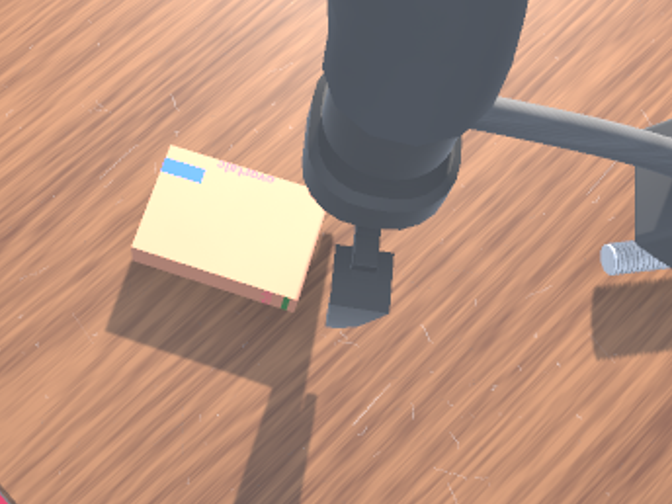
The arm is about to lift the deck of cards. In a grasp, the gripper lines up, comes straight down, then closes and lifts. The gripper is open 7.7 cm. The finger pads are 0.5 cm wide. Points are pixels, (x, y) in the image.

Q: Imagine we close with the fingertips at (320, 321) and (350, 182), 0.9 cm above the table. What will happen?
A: The fingers miss it, and close on air.
